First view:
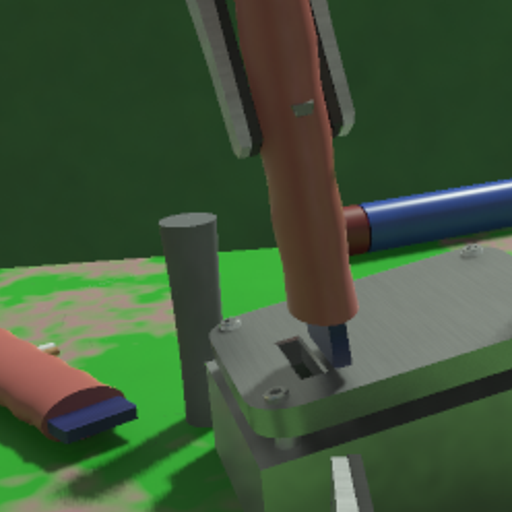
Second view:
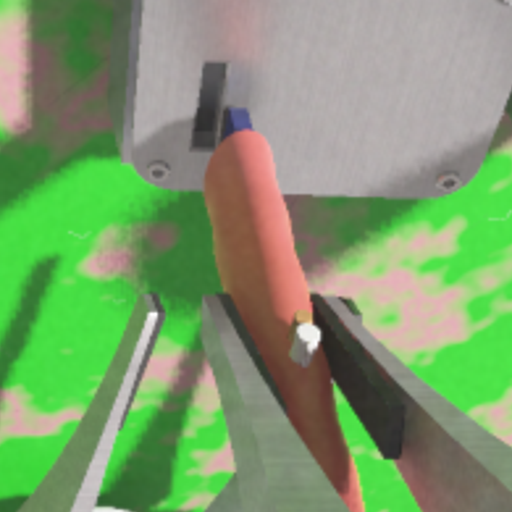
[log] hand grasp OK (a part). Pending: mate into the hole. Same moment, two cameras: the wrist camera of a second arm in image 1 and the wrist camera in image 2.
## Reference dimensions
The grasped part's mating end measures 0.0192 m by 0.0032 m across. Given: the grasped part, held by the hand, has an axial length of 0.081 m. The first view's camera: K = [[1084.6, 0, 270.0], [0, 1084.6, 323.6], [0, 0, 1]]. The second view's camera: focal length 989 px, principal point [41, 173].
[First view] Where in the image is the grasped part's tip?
[329, 350]
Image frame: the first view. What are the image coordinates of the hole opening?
[299, 356]
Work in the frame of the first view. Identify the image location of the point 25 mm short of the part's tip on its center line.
[308, 222]
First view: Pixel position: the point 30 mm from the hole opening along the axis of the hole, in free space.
[264, 208]
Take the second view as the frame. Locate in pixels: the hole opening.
[209, 108]
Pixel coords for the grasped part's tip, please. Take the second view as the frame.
[230, 146]
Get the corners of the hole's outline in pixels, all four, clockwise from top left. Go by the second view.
[203, 63], [227, 64], [214, 150], [192, 149]
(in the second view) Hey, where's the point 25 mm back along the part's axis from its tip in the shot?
[251, 240]
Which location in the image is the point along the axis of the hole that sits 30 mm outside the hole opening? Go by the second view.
[222, 221]
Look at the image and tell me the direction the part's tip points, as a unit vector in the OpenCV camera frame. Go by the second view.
[0.00, -0.67, 0.75]
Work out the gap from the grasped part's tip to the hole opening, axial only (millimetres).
2.3 mm
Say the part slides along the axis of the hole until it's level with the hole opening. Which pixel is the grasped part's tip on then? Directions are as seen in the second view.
[229, 138]
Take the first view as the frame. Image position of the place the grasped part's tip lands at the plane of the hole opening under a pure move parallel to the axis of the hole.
[332, 361]
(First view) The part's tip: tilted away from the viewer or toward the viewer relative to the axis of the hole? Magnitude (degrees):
Toward, 1°
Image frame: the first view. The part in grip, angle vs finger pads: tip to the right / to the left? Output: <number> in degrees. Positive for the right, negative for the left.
0
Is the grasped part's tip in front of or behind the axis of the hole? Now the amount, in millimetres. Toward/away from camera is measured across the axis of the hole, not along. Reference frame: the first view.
In front, 6.0 mm
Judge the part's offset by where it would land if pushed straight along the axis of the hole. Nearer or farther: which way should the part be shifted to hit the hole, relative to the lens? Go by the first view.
Farther
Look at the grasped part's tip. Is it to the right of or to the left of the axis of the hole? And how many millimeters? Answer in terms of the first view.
Right, 5.8 mm
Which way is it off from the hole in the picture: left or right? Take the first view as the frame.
Right
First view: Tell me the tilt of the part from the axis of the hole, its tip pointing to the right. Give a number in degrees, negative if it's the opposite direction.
-3
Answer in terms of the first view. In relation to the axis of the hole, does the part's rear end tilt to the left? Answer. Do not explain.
No
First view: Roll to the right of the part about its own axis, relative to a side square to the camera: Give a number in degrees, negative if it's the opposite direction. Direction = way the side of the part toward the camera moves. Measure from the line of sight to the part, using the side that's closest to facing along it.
12
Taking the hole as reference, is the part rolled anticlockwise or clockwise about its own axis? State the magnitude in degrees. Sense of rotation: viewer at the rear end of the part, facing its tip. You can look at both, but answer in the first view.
Clockwise, 1°
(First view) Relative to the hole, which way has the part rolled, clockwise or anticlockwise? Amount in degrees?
Clockwise, 1°
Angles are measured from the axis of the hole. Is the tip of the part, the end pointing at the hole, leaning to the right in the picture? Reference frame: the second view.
No
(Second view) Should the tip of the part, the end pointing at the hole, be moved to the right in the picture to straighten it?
Yes
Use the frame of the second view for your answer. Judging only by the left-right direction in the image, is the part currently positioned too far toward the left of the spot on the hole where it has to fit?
No
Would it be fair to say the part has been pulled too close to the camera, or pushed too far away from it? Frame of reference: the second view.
pushed
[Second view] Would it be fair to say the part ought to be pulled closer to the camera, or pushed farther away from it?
pulled
